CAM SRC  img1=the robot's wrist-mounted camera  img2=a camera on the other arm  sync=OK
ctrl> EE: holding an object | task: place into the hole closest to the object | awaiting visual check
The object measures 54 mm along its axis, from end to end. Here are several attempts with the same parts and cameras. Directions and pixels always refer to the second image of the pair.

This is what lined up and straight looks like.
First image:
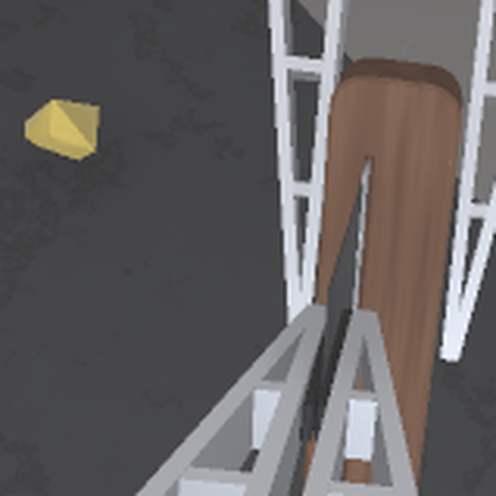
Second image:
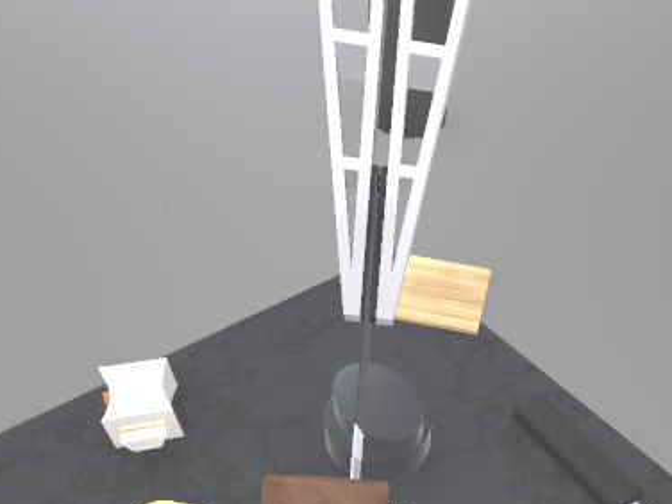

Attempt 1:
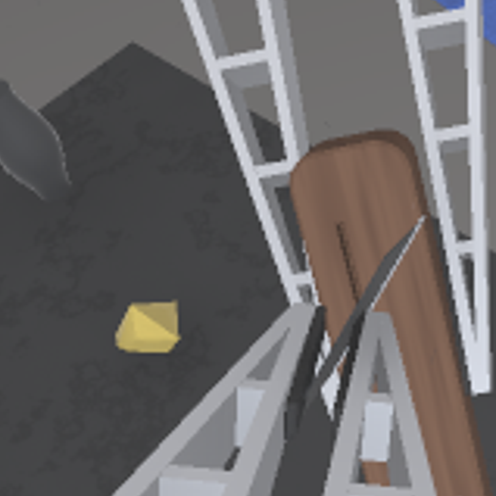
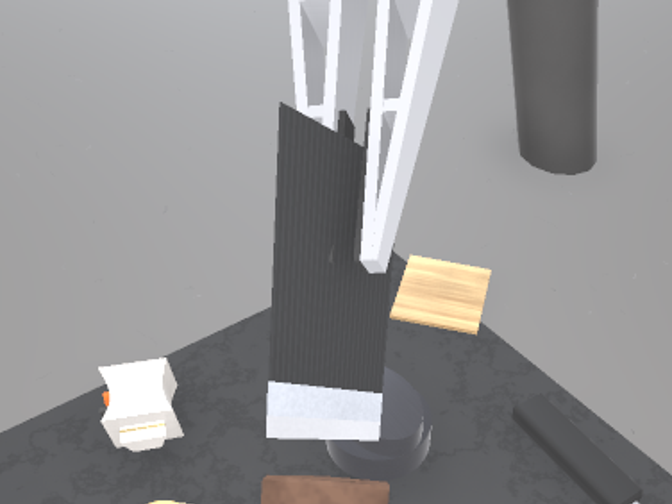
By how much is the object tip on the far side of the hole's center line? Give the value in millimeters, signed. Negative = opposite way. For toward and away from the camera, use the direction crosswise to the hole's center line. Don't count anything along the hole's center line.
-3.5

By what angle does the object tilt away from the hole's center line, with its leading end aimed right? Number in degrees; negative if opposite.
1

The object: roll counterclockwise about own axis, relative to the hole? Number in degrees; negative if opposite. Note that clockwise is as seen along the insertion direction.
-42

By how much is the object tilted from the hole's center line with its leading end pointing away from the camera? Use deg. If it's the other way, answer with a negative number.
7
